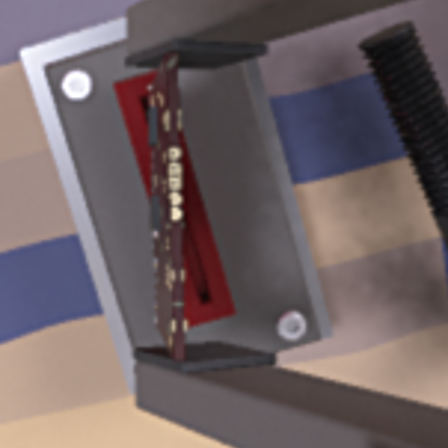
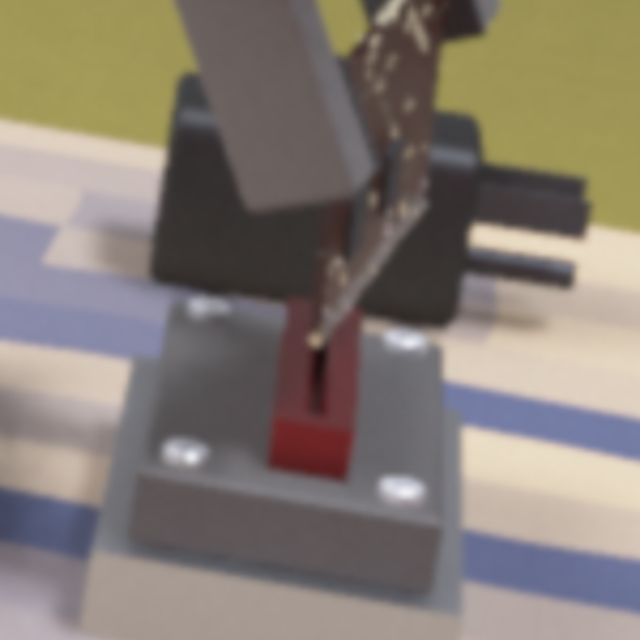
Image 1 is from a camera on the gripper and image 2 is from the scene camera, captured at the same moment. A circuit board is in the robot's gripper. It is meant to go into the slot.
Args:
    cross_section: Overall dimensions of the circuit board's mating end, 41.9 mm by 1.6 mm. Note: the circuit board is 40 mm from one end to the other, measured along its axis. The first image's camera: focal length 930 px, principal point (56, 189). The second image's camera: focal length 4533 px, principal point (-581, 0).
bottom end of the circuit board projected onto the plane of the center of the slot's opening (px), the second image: (350, 374)
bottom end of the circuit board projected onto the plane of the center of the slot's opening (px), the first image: (151, 192)
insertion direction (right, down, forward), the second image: [-0.10, 0.96, 0.27]
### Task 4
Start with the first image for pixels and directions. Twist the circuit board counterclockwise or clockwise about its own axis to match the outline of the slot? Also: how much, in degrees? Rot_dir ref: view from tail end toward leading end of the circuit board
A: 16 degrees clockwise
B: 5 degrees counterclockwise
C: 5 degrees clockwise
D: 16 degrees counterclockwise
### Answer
D
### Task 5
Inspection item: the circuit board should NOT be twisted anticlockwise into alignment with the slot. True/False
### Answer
False
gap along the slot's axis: 13.6 mm
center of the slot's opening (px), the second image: (320, 361)
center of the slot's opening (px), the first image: (176, 201)
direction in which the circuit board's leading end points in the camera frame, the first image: [0.04, 0.02, 1.00]
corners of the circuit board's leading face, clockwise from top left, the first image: (149, 90), (158, 90), (164, 323), (155, 323)
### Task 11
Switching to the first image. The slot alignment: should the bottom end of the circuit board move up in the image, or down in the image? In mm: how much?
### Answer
down, 1.8 mm
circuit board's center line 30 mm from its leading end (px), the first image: (170, 206)
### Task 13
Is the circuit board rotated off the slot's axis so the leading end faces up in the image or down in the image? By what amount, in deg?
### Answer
down, 12 degrees
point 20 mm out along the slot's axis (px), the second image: (344, 217)
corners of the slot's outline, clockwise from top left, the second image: (317, 311), (331, 313), (323, 415), (308, 413)
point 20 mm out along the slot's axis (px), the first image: (186, 224)
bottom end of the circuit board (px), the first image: (156, 206)
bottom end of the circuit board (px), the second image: (367, 275)
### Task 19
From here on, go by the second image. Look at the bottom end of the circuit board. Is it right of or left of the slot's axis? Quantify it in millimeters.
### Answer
right, 4.0 mm
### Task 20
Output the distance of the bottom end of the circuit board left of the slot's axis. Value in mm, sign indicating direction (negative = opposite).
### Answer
-4.0
